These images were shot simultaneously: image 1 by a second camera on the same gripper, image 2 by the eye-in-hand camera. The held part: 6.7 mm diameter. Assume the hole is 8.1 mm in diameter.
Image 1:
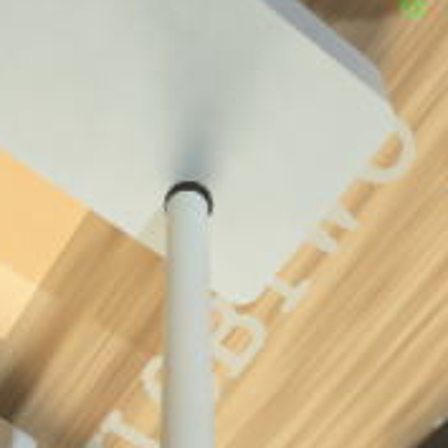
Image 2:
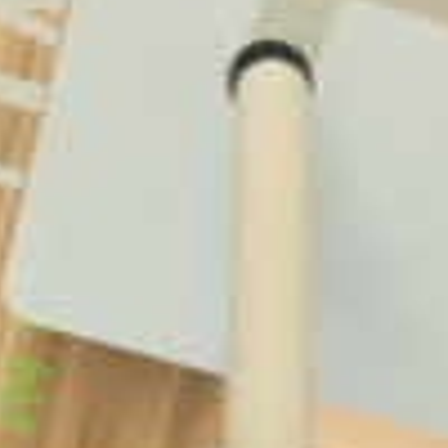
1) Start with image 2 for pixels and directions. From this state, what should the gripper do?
It's lined up and straight, so guide it straight in.
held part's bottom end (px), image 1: [187, 210]
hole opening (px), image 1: [188, 205]
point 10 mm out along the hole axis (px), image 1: [188, 231]
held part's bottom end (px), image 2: [272, 96]
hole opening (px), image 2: [270, 82]
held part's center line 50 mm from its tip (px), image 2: [270, 389]
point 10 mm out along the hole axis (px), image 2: [269, 130]
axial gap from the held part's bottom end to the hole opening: 2.6 mm
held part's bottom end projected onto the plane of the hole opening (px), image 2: [272, 83]
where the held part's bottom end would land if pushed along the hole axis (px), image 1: [187, 204]
